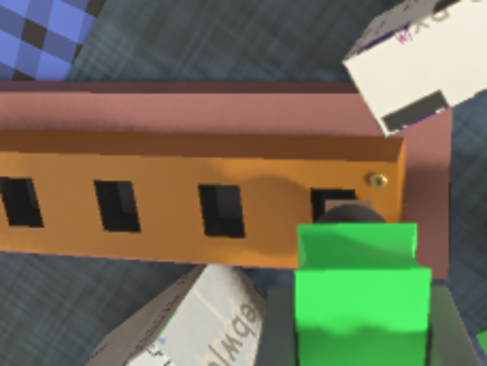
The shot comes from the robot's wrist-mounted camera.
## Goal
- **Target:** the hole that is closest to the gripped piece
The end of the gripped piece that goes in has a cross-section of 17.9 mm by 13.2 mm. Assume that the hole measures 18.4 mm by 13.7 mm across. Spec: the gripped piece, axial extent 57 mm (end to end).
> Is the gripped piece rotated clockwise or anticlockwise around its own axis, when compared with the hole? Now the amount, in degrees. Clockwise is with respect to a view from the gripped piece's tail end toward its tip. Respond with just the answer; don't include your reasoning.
clockwise, 3°
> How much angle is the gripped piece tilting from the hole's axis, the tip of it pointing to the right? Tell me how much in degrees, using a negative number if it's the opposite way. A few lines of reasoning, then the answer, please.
Tip at [347, 226]
50 mm back along its center line: [358, 332]
If it were straight, that would be at [308, 330]
The difference has a component of 47.7 px to the right
At about 4.48 px/mm, that's 47.7 / 4.48 = 10.6 mm
Its tail end leans asin(10.6 / 50) = 12° that way, so its tip points to the left
=> -12
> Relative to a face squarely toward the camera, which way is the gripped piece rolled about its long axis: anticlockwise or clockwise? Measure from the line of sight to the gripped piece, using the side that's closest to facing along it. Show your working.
Across its tip, its midline runs from [326, 226] to [369, 225]
Square to the camera, that would run from [326, 228] to [369, 223]
So it's rolled about 6° clockwise
=> clockwise
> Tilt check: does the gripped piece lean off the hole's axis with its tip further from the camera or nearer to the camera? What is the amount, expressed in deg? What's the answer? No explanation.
further, 5°
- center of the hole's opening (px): [334, 216]
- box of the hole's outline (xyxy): [309, 187, 358, 244]
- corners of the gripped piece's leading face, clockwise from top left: [326, 200], [369, 199], [368, 251], [326, 251]
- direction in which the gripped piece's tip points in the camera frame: [-0.02, -0.39, 0.92]
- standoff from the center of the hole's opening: 3.5 mm
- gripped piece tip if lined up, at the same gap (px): [331, 221]
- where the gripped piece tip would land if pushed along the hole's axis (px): [349, 220]
